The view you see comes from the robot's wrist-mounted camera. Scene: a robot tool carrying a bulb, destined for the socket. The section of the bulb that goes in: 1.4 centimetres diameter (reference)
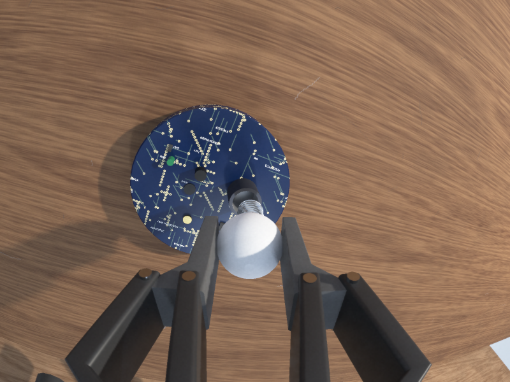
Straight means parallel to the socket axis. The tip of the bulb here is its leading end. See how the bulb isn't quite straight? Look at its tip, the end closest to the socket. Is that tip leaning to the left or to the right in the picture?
Right

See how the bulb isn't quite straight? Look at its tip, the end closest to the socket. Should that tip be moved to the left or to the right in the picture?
Left

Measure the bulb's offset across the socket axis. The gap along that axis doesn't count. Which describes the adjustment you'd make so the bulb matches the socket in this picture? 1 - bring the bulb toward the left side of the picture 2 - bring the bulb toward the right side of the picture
1

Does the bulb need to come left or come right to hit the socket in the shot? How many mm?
Left, 1.4 mm

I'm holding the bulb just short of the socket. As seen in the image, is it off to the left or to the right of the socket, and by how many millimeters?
To the right, 1.4 mm
